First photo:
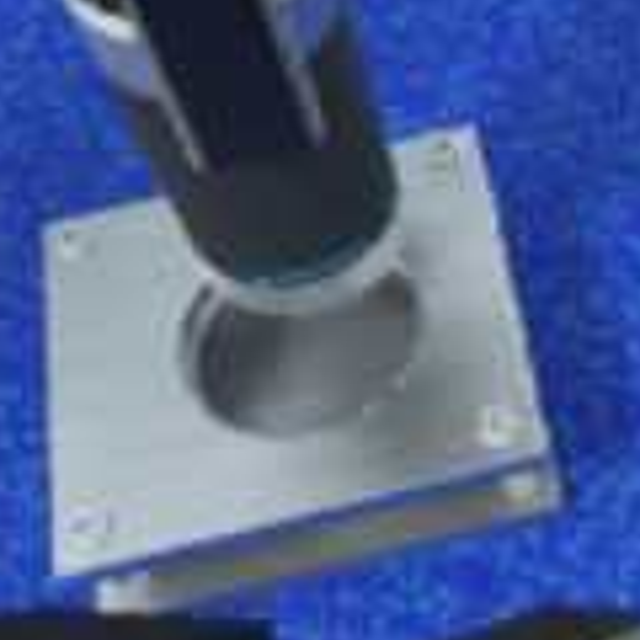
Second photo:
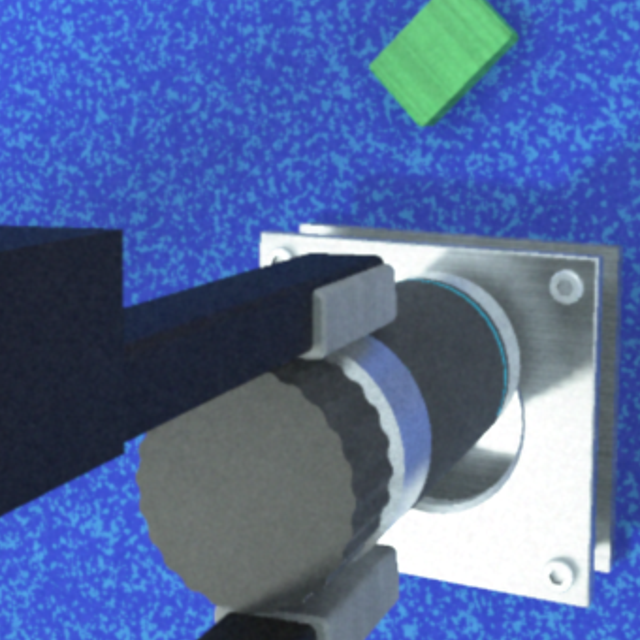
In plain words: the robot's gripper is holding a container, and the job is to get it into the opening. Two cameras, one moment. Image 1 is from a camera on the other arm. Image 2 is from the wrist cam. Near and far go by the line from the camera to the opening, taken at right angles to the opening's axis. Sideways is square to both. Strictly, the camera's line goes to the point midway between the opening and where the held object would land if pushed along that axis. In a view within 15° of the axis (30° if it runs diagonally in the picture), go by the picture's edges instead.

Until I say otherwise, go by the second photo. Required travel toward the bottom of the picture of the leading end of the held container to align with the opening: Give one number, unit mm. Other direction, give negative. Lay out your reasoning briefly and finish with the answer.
Leading end at [440, 355], opening at [430, 414]
Gap along the axis ≈ 5.5 mm
Pushed straight in, it lands at [450, 349]
Its miss has a component of 67.0 px toward the top of the picture
Scale that way ≈ 5.26 px/mm
Offset = 67.0 / 5.26 = 12.7 mm
Answer: +12.7
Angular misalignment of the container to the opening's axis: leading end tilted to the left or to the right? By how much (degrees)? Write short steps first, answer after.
Leading end at [440, 355]
50 mm back along its center line: [326, 432]
If it were straight, that would be at [313, 426]
The difference has a component of 13.0 px to the right
At about 6.3 px/mm, that's 13.0 / 6.3 = 2.1 mm
Its back end leans asin(2.1 / 50) = 2° that way, so its leading end points to the left
Answer: 2 degrees left
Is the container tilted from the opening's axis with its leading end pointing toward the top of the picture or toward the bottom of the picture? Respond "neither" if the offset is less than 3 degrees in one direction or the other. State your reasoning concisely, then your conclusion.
Leading end at [440, 355]
50 mm back along its center line: [326, 432]
If it were straight, that would be at [313, 426]
The difference has a component of 4.9 px toward the bottom of the picture
At about 7.02 px/mm, that's 4.9 / 7.02 = 0.7 mm
Its back end leans asin(0.7 / 50) = 1° that way, so its leading end points toward the top of the picture
Answer: neither
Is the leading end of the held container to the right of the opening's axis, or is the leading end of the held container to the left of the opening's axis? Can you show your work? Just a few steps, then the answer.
Leading end at [440, 355], opening at [430, 414]
Gap along the axis ≈ 5.5 mm
Pushed straight in, it lands at [450, 349]
Its miss has a component of 20.1 px to the right
Scale that way ≈ 4.91 px/mm
Offset = 20.1 / 4.91 = 4.1 mm
Answer: right
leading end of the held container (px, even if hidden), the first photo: [307, 236]
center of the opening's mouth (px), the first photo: [302, 329]
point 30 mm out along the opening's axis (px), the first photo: [240, 210]
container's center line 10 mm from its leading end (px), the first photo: [291, 196]
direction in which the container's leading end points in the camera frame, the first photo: [0.01, 0.54, 0.84]
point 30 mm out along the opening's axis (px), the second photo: [363, 460]
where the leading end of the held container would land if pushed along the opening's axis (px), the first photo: [316, 256]
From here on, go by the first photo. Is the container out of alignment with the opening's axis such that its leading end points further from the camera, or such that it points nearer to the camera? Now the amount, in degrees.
1 degree further
